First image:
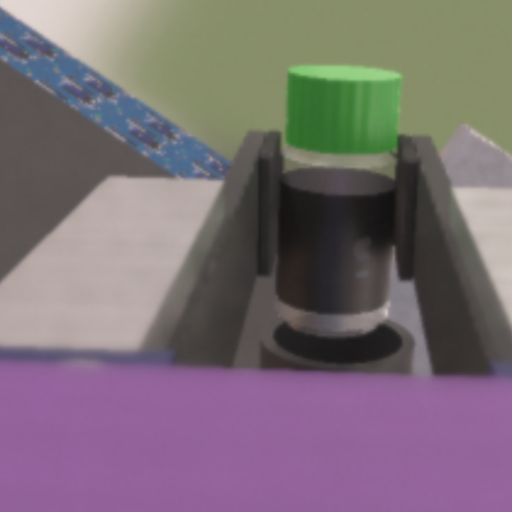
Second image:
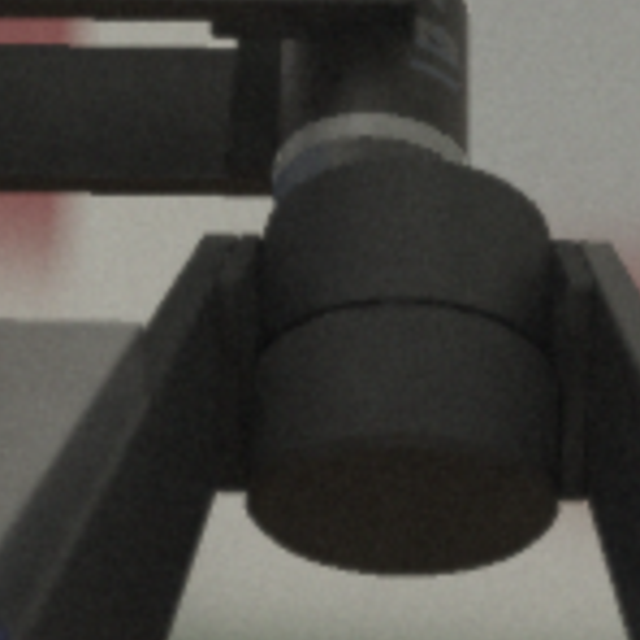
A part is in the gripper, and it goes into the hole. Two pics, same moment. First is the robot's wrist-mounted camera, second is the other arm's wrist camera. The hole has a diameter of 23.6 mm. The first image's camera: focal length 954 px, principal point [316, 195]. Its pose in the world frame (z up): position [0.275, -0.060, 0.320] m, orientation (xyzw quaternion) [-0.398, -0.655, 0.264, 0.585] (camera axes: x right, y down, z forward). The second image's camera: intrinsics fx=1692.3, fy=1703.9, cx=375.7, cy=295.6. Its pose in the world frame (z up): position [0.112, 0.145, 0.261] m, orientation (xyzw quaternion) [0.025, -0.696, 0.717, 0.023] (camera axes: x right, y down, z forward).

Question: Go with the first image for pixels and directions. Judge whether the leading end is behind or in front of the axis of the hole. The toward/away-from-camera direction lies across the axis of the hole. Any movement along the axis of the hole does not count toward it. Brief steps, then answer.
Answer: The first image: leading end at [330, 319], hole at [337, 337]
The second image: leading end at [370, 213], hole at [406, 244]
Let g be the gap along the axis, d the offset away from the first image's camera, and s the offset to the right in the first image
s ≈ -1.5 mm
In the first image it looks 3.0 mm out along the axis: 0.92 g + 0.38 d = 3.0
In the second image it looks -3.7 mm across the axis (right is positive): 1.0 d = -3.7
Solving: g = 4.8 mm, d = -3.7 mm
So: In front
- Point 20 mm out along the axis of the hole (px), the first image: [343, 231]
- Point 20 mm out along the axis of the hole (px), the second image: [409, 86]
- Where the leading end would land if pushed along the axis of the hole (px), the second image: [369, 252]
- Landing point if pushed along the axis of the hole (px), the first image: [329, 344]

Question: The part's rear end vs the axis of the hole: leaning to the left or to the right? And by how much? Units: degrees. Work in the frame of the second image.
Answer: 0 deg
